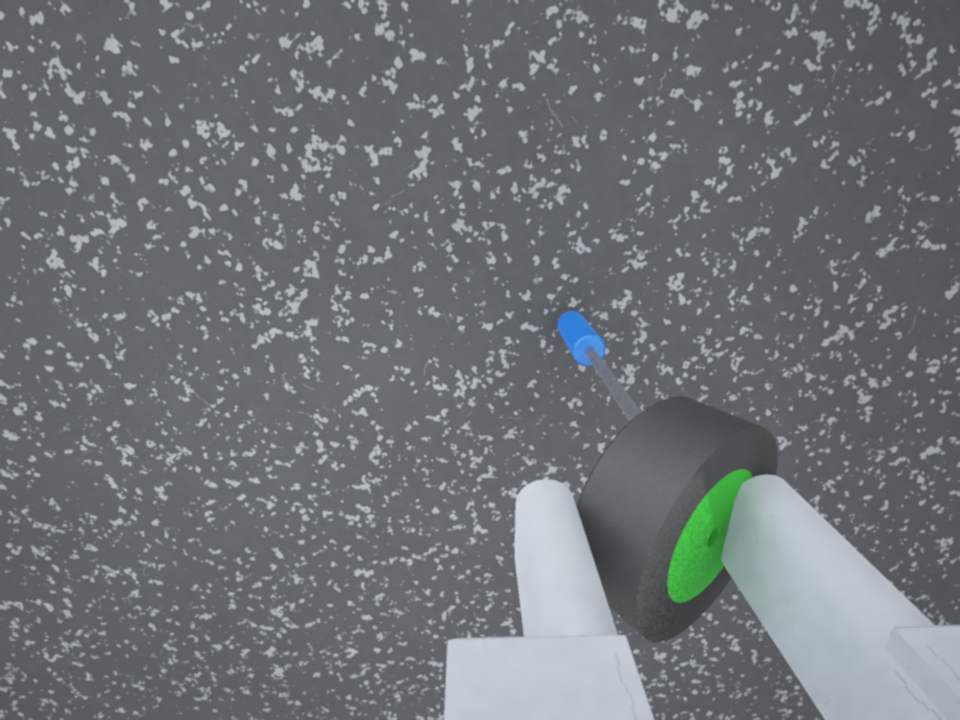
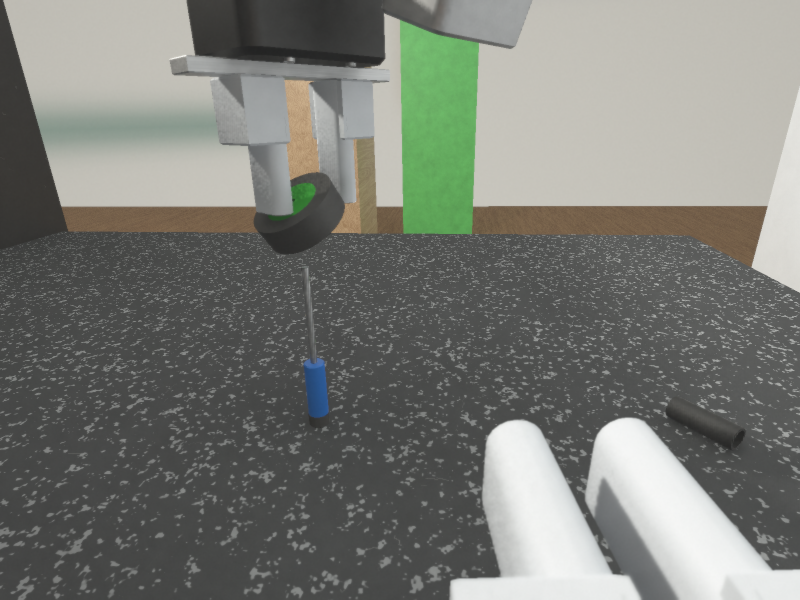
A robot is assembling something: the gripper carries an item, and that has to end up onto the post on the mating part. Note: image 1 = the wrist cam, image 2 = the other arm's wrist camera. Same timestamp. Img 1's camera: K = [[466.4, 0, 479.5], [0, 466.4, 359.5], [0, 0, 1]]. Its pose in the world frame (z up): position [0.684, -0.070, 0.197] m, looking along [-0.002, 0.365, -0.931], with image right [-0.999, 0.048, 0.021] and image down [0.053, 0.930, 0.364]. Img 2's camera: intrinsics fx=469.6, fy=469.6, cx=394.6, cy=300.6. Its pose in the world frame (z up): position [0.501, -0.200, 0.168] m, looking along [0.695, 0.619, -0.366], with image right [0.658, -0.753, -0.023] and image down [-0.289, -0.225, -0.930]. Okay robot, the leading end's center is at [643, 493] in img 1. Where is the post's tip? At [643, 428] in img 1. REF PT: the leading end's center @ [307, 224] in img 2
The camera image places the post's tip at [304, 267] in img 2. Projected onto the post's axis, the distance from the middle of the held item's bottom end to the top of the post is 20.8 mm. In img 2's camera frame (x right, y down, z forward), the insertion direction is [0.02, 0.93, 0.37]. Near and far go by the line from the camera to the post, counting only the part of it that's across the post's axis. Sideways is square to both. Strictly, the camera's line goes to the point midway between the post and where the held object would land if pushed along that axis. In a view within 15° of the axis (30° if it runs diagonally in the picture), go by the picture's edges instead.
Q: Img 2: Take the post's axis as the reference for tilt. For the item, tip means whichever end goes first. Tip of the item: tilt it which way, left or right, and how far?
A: 27.3° to the left
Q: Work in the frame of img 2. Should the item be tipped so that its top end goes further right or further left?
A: right
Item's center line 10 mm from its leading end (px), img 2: [297, 209]
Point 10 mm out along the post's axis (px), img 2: [302, 248]
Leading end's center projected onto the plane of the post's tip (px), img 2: [311, 262]
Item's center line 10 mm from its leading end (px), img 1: [686, 520]
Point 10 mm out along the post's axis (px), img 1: [658, 450]
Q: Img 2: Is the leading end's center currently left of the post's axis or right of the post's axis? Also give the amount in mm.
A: 3.7 mm right
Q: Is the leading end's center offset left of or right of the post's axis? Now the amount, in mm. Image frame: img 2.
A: 3.7 mm right
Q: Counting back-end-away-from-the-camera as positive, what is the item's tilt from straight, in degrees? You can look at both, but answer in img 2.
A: -20.6 degrees
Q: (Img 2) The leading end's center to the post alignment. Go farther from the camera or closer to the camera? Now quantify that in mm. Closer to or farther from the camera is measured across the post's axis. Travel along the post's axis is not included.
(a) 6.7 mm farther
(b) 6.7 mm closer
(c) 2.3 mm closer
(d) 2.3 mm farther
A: b
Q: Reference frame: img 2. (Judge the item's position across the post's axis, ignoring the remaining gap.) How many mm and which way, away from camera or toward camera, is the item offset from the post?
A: 6.7 mm away from the camera.
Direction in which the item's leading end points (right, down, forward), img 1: [-0.57, -0.30, 0.76]
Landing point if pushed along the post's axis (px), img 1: [614, 440]
